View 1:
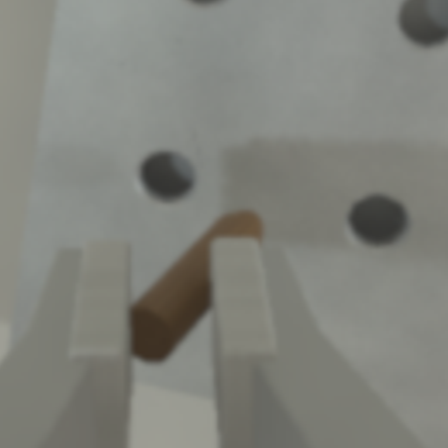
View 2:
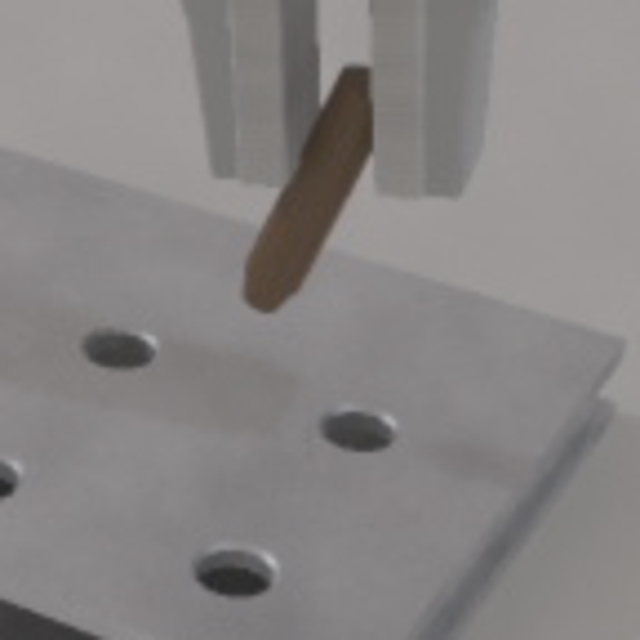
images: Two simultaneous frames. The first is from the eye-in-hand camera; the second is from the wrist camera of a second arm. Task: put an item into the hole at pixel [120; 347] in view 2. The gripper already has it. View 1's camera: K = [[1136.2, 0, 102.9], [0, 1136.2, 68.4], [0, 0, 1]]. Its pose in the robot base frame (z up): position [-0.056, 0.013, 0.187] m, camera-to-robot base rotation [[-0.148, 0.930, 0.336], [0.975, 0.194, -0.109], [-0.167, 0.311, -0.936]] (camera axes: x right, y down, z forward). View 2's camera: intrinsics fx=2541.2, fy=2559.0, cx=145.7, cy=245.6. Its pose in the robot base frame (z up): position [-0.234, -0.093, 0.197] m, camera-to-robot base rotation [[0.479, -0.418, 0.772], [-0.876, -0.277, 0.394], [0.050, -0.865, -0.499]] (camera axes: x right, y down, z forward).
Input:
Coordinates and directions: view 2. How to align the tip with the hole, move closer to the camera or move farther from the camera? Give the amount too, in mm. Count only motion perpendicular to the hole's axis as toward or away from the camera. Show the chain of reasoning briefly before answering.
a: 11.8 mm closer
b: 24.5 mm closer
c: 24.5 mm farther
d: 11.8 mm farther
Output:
View 2: tip at (260, 300), hole at (120, 347)
View 1: tip at (248, 224), hole at (377, 223)
Let g be the gap along the axis, d the offset away from view 2's camera, and s the offset to the right in view 2
s ≈ 17.8 mm
In view 2 it looks 6.9 mm out along the axis: 0.85 g + 0.53 d - 0.02 s = 6.9
In view 1 it looks -1.7 mm out along the axis: 0.44 g + 0.89 d + 0.1 s = -1.7
Solving: g = 15.9 mm, d = -11.8 mm
So: d

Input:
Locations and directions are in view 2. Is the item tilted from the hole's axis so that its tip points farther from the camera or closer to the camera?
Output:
Farther

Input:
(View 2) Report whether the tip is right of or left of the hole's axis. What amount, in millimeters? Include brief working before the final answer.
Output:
Tip at (260, 300), hole at (120, 347)
Gap along the axis ≈ 15.8 mm
Pushed straight in, it lands at (251, 404)
Its miss has a component of 134.2 px right
Scale that way ≈ 7.53 px/mm
Offset = 134.2 / 7.53 = 17.8 mm
So: Right, 17.8 mm
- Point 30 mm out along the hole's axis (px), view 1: (389, 317)
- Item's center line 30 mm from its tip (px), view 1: (161, 318)
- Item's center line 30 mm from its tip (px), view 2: (355, 115)
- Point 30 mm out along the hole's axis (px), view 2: (130, 149)
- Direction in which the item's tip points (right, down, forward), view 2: [-0.36, 0.76, 0.55]
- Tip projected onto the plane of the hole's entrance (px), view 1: (253, 182)
